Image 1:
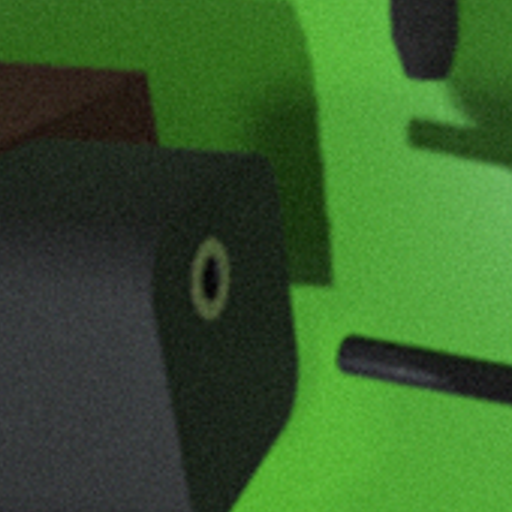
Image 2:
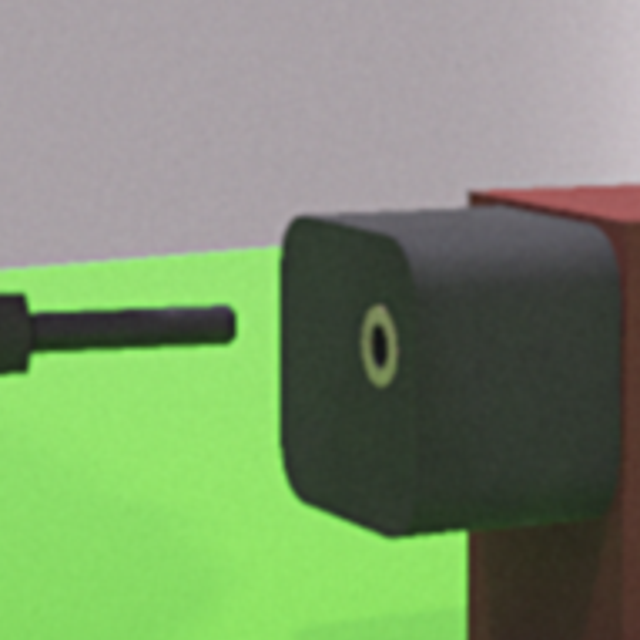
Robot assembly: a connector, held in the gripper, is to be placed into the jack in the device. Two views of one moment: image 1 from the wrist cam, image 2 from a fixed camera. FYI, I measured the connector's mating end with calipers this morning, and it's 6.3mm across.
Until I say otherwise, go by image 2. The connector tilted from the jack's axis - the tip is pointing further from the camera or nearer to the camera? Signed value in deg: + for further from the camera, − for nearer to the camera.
-9

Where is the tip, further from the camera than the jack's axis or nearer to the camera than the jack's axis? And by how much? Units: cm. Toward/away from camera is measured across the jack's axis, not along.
Further, 0.85 cm

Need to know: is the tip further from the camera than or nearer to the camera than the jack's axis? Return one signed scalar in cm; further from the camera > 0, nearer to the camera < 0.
+0.85
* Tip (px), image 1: [340, 352]
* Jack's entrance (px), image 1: [211, 278]
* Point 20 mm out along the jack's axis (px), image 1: [349, 287]
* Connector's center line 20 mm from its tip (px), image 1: [475, 378]
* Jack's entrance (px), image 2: [379, 346]
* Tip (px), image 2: [234, 324]
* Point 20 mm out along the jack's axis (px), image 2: [252, 355]
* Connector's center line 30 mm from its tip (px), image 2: [25, 333]
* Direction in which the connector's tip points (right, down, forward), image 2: [0.89, -0.02, 0.46]
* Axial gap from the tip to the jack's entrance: 1.89 cm
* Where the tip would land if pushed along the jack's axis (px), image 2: [353, 316]
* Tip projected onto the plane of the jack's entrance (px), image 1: [210, 344]

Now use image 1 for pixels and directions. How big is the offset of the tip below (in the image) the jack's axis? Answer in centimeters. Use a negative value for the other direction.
+0.96

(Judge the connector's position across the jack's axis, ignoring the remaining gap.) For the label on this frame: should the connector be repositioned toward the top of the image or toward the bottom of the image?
Top
